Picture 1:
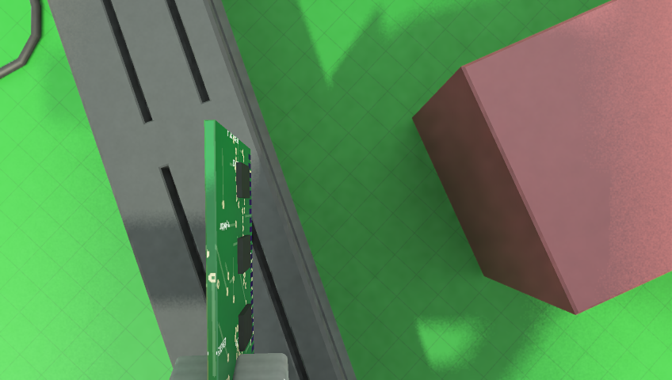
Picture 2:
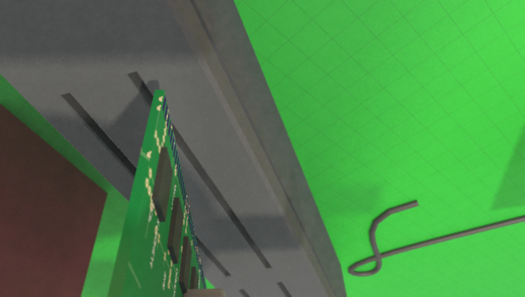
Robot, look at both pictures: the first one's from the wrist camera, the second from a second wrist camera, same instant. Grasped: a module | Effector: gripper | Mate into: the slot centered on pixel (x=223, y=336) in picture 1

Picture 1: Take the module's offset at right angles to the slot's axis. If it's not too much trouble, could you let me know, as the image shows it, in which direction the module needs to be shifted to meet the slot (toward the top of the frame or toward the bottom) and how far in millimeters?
Toward the bottom of the frame, 1.0 mm
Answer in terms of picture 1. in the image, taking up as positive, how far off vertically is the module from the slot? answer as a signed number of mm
+1.0 mm
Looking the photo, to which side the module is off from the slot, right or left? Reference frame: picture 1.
Right
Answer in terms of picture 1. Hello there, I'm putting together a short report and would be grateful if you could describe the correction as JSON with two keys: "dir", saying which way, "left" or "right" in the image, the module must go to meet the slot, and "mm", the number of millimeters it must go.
{"dir": "left", "mm": 7.4}
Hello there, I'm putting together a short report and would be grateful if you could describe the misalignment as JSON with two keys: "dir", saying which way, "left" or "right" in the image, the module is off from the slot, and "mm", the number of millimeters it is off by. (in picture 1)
{"dir": "right", "mm": 7.4}
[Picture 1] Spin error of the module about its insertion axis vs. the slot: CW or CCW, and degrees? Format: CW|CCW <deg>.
CW 19
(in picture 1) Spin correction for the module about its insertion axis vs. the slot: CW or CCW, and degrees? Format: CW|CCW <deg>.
CCW 19
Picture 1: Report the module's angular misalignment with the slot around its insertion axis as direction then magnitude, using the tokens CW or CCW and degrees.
CW 19
